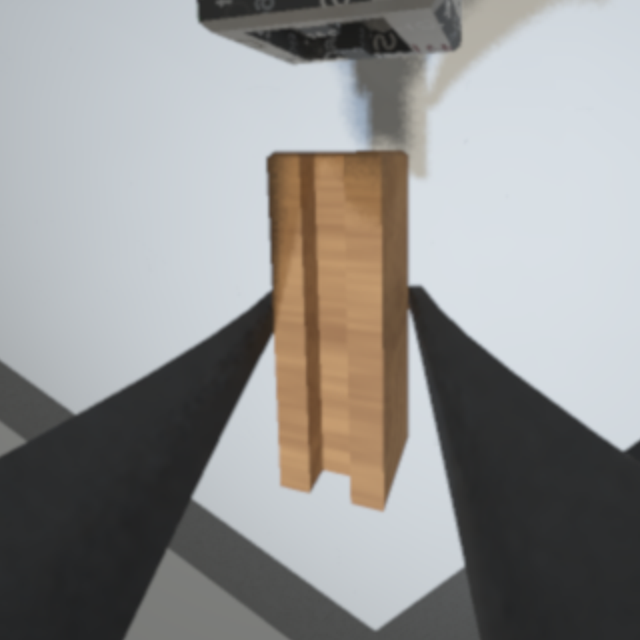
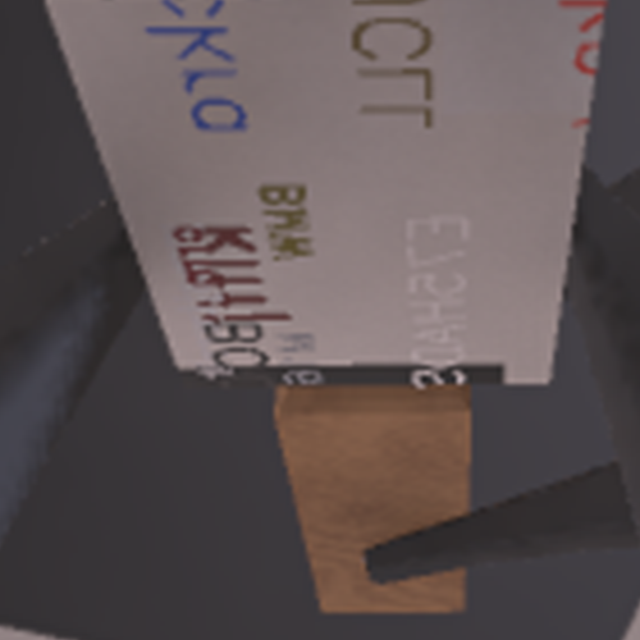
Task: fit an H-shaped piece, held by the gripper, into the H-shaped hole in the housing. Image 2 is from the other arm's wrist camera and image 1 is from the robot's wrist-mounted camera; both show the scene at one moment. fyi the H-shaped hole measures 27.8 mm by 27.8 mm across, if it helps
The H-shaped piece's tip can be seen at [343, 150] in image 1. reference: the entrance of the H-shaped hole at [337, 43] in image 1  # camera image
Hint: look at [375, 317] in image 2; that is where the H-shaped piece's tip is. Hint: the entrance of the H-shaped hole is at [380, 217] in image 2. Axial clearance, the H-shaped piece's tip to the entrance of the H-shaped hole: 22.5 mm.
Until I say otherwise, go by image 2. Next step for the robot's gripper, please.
Move the H-shaped piece 2 mm right. Then push it straight in.
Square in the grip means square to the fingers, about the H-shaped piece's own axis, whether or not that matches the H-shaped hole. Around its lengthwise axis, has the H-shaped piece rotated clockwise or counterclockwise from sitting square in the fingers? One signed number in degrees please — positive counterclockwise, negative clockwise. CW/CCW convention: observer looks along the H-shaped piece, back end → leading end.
17
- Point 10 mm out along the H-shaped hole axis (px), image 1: [338, 91]
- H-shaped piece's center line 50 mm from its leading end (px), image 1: [347, 363]
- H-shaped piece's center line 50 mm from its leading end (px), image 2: [389, 477]
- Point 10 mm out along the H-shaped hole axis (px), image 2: [383, 265]
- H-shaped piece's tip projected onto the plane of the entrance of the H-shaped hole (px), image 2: [367, 216]
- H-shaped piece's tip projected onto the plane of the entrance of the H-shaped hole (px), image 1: [340, 44]
